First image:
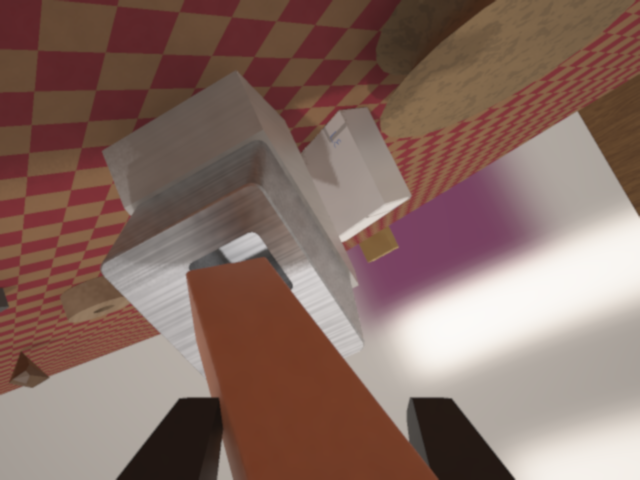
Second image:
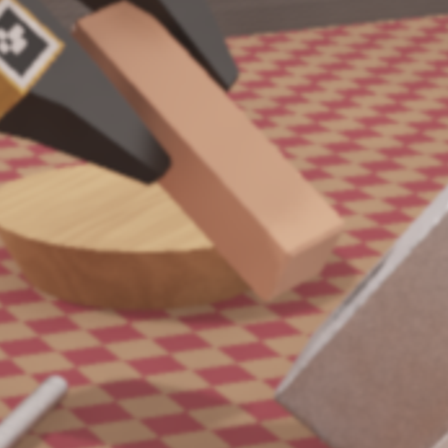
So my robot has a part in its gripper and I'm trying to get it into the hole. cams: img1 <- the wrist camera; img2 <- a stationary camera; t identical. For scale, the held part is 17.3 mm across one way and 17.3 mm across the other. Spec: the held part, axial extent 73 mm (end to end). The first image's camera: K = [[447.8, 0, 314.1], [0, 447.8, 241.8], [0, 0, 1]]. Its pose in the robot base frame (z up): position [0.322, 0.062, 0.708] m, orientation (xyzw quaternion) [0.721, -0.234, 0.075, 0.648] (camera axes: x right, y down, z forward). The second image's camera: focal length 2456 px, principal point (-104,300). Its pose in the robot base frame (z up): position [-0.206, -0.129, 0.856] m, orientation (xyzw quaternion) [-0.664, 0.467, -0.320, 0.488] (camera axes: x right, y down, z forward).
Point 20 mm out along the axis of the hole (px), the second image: (284,228)
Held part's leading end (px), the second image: (306,264)
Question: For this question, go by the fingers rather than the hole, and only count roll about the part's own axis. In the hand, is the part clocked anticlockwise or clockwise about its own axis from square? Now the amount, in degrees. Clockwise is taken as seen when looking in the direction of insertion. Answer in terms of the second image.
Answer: Anticlockwise, 2°
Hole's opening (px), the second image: (358,290)
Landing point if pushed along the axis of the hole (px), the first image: (235,268)
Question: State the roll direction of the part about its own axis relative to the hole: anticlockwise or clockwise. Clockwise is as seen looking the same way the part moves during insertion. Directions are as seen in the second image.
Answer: Clockwise
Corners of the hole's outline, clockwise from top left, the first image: (185,265), (254,229), (296,288), (230,319)
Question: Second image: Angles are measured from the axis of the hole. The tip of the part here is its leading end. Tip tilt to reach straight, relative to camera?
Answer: 20° away from the camera.
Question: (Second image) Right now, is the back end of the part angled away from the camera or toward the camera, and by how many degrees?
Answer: Away from the camera, 20 degrees
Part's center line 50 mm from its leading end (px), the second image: (157,102)
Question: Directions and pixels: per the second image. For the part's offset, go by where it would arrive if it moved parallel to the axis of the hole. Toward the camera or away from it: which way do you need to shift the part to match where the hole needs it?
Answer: Toward
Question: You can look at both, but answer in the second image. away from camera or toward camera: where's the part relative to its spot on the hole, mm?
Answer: away from camera, 1.1 mm
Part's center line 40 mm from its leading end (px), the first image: (288,419)
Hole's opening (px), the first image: (242,277)
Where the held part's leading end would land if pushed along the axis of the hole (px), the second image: (349,300)
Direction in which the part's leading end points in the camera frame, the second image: [0.58, 0.71, -0.39]
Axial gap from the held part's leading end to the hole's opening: 11.6 mm
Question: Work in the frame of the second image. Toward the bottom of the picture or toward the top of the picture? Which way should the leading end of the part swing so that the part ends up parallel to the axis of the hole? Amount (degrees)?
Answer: Up, 7°
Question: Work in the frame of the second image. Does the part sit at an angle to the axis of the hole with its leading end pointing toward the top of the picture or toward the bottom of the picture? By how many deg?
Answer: Down, 7°
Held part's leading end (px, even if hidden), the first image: (230,298)
